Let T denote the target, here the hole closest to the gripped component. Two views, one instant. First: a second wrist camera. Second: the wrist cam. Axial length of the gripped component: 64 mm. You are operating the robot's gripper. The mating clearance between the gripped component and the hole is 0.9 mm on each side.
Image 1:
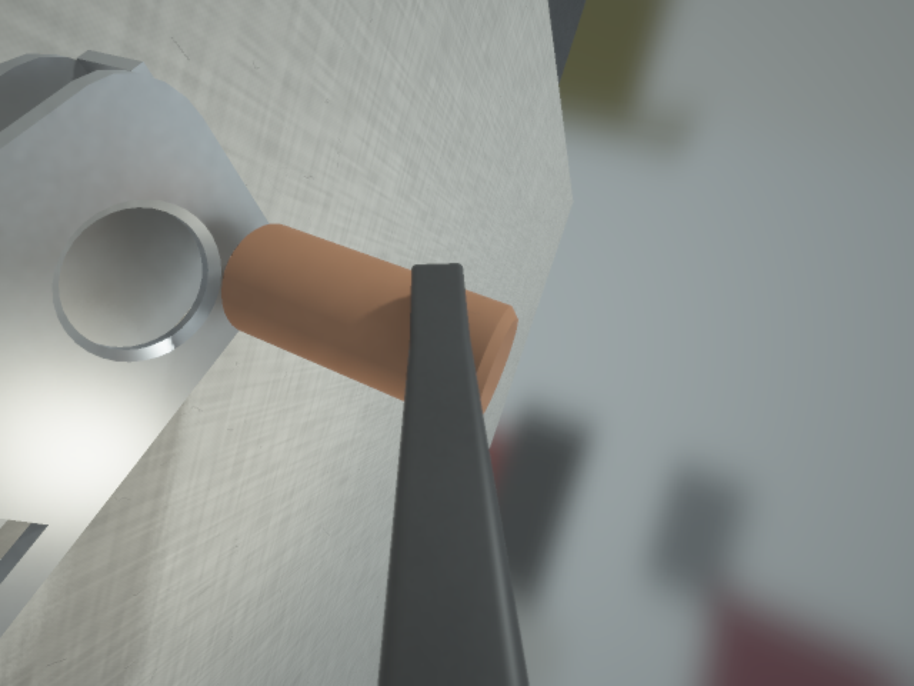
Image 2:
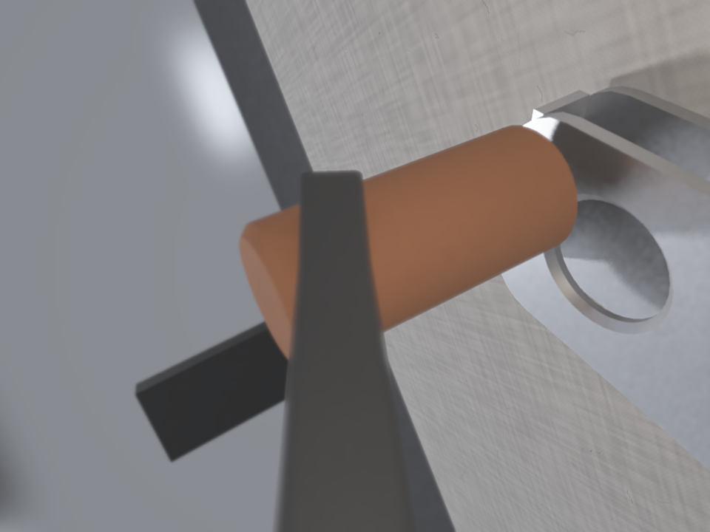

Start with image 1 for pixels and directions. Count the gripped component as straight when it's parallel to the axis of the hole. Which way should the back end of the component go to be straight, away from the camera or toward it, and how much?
Toward the camera, 3 degrees.
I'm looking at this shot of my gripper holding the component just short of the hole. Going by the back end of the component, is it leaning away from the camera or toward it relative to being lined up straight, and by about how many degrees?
Away from the camera, 3°
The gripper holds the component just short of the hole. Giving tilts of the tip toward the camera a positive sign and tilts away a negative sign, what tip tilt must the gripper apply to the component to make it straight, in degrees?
-3°
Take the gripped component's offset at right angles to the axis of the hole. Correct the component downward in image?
Yes
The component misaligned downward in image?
No
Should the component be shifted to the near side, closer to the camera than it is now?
Yes
